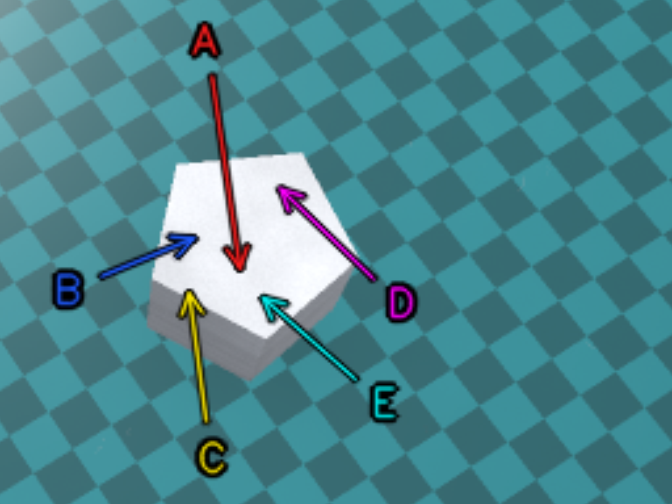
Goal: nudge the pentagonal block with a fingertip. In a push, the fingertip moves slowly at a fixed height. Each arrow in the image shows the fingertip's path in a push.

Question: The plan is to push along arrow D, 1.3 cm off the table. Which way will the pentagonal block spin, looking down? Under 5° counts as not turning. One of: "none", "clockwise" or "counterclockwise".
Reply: counterclockwise
